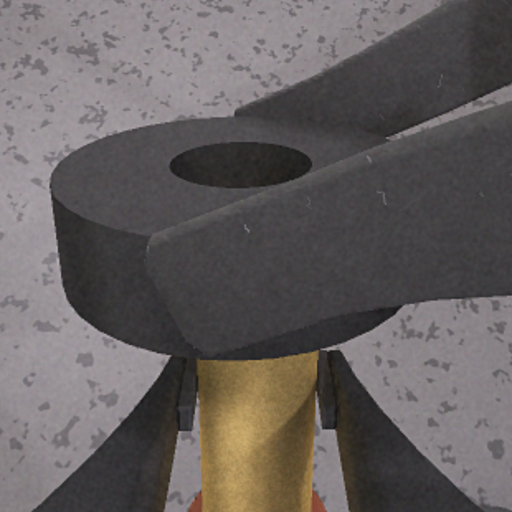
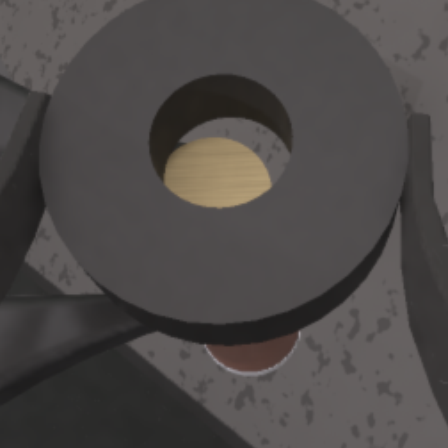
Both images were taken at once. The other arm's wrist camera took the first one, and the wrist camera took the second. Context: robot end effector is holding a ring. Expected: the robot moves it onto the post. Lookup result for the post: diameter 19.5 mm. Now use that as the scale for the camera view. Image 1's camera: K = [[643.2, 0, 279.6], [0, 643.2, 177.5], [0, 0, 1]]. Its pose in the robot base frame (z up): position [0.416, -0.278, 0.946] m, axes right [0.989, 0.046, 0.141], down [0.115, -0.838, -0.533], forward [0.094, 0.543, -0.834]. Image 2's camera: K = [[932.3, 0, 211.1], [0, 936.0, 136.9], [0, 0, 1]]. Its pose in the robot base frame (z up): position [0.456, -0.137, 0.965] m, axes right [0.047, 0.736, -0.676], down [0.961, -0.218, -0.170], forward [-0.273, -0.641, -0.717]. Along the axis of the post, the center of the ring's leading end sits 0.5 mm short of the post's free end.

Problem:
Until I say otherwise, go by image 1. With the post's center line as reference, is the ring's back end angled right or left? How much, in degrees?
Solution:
Left, 1°
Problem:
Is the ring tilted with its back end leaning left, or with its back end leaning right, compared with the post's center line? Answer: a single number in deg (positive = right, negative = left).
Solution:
-1
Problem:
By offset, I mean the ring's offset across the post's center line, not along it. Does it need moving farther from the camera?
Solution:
No.
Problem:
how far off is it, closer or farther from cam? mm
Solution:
farther, 3.0 mm
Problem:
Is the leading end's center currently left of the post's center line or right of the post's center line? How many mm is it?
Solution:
Left, 2.3 mm
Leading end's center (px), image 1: (242, 257)
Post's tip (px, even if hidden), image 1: (257, 268)
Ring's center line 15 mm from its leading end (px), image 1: (241, 167)
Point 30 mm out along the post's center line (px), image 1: (258, 75)
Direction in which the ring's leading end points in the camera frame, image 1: [0.00, 0.94, 0.34]
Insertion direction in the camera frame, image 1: [-0.02, 0.94, 0.35]
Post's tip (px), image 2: (211, 193)
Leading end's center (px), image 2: (229, 177)
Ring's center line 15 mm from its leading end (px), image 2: (220, 140)
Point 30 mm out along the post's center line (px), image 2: (188, 117)
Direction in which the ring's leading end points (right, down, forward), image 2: [0.10, 0.40, 0.91]
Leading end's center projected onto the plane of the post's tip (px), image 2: (229, 178)
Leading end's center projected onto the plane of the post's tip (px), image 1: (242, 259)
